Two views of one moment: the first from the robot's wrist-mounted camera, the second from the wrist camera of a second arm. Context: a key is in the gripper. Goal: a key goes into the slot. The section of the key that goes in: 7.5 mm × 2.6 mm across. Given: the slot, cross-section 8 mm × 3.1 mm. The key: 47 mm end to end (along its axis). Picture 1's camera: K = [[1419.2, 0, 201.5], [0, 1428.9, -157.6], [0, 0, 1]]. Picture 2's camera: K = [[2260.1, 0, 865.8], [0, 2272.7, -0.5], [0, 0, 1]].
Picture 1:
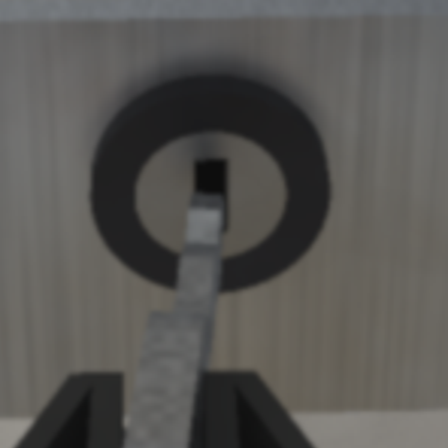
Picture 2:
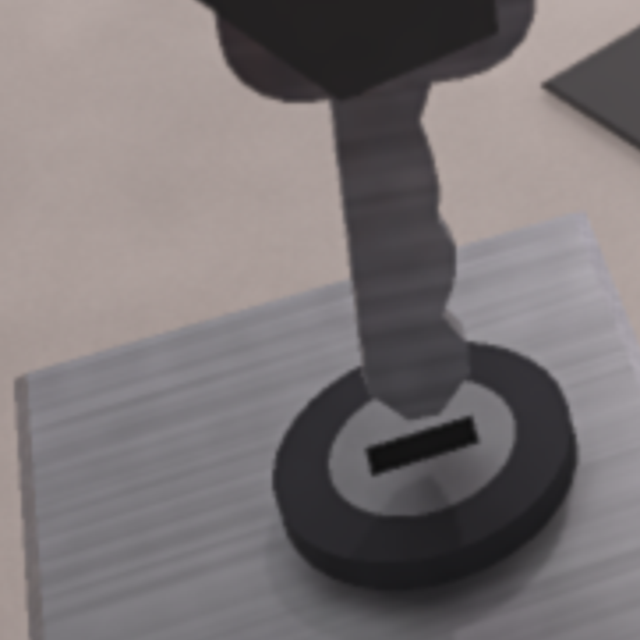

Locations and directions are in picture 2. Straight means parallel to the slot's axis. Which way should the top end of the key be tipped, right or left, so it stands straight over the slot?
It should be tipped left.
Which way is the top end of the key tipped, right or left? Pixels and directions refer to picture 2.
It's tipped right.
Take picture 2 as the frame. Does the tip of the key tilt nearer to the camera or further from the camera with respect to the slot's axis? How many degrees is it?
Nearer, 6°
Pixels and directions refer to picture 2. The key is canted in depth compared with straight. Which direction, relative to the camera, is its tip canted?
Toward the camera
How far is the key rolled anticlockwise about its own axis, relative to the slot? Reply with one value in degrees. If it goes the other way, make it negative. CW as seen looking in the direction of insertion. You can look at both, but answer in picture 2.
-1
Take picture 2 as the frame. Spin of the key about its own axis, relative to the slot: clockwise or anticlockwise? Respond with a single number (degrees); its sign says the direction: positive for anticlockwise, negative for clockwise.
-1
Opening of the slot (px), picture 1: [210, 196]
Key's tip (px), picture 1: [208, 213]
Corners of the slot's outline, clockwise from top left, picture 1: [193, 159], [228, 158], [227, 233], [193, 233]
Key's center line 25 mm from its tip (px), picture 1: [183, 395]
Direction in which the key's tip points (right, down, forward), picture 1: [0.08, -0.26, 0.96]
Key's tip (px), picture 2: [421, 407]
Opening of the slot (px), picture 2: [422, 445]
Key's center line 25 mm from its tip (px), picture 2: [387, 101]
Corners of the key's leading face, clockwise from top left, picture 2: [403, 399], [434, 393], [440, 414], [408, 420]
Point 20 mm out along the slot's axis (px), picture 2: [363, 234]
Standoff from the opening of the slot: 3 mm
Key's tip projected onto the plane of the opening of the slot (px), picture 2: [430, 440]
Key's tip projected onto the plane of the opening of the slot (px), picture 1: [207, 190]
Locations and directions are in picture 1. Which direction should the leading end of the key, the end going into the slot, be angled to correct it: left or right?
left
